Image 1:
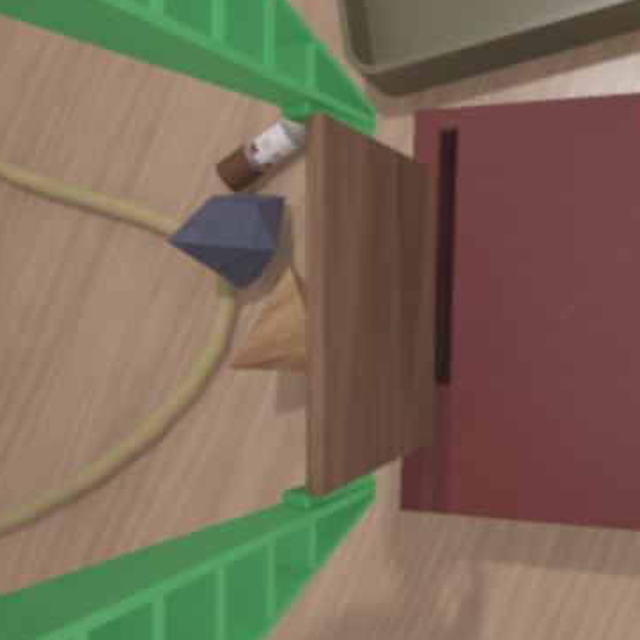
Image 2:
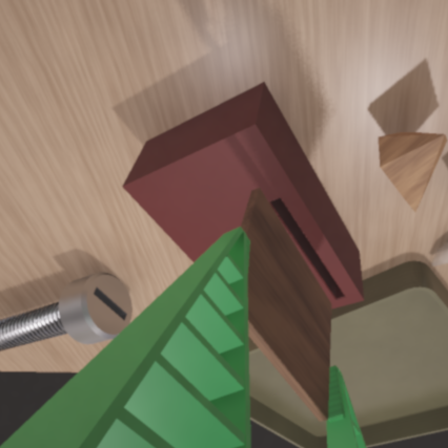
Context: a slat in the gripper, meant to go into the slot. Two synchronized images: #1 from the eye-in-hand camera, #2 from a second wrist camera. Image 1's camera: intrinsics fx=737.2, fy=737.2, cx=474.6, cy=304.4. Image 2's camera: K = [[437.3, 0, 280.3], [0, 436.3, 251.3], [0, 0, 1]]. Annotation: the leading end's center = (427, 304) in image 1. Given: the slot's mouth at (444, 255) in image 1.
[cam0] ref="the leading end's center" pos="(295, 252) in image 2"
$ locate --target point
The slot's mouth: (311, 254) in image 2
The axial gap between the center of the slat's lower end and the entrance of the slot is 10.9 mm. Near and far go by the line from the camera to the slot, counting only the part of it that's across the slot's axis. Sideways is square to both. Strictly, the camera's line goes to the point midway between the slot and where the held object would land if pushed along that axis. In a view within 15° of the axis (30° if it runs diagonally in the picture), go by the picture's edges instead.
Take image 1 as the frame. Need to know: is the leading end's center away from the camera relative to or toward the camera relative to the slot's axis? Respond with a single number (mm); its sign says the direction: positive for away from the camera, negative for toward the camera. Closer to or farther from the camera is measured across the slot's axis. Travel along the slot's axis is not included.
-4.9

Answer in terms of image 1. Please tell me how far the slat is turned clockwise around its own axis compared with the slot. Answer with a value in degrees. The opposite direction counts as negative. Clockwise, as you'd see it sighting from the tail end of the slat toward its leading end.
0

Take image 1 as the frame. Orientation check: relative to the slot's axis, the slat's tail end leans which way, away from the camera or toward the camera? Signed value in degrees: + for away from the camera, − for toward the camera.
-2

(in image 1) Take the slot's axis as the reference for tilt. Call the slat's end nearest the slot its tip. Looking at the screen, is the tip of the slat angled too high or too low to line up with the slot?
Too high

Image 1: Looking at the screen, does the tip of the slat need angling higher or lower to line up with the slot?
Lower

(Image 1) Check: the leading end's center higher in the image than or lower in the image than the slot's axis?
Lower
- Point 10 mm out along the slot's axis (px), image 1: (430, 248)
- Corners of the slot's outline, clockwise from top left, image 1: (439, 130), (456, 129), (448, 385), (431, 384)
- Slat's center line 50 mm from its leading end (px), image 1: (323, 304)
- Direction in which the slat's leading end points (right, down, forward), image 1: [0.29, 0.00, 0.96]
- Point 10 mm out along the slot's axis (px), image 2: (310, 271)
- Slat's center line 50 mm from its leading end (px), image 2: (281, 358)
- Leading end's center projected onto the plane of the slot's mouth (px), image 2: (296, 233)
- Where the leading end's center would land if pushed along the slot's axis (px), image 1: (443, 309)

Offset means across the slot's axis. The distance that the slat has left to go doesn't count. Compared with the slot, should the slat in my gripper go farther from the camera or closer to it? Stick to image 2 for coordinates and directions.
It should go farther from the camera.

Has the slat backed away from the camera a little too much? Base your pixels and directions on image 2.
No
